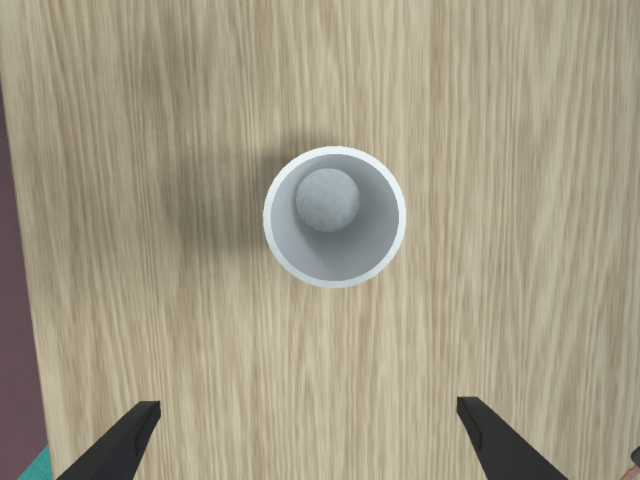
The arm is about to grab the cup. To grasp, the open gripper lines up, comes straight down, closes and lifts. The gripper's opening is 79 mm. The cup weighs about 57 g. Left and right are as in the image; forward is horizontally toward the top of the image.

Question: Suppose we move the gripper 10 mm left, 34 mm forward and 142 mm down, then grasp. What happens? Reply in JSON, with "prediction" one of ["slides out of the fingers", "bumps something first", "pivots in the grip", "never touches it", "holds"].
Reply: {"prediction": "holds"}
